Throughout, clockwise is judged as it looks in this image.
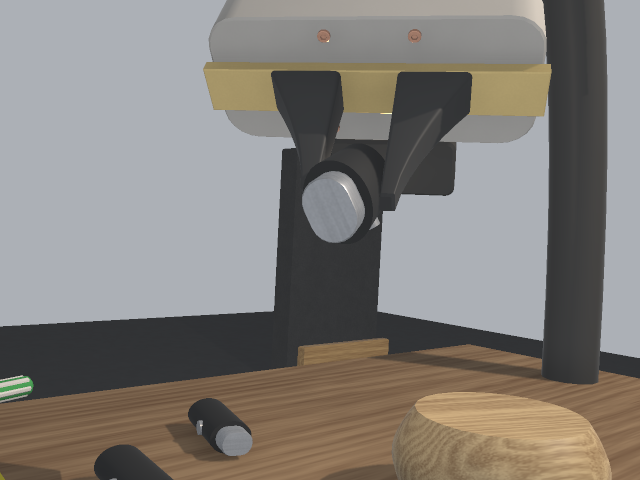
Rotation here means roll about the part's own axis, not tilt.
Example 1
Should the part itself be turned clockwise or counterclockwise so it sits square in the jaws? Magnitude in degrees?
clockwise, 25.6 degrees
